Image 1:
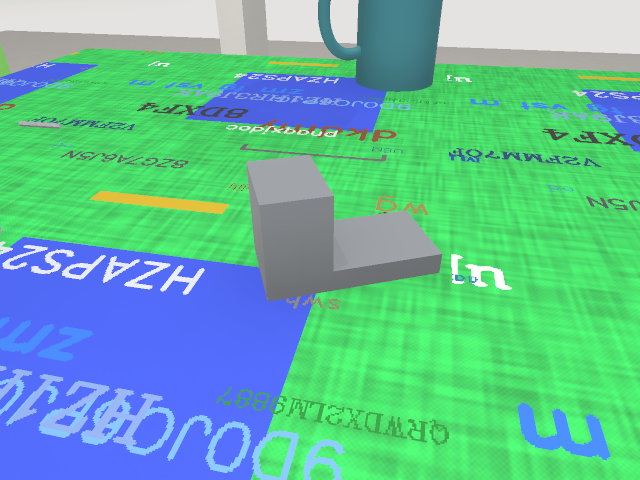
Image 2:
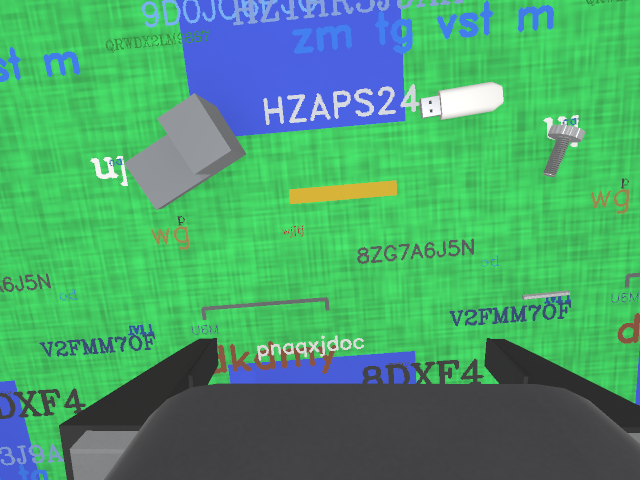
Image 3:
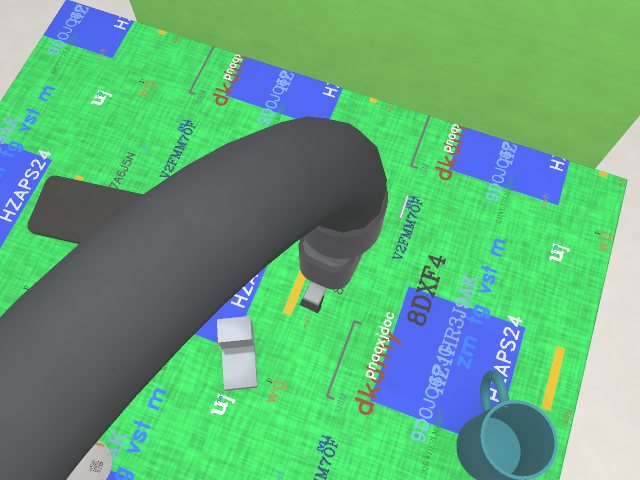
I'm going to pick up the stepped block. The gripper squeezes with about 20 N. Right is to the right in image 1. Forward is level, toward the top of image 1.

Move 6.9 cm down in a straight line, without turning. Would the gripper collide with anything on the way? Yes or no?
No
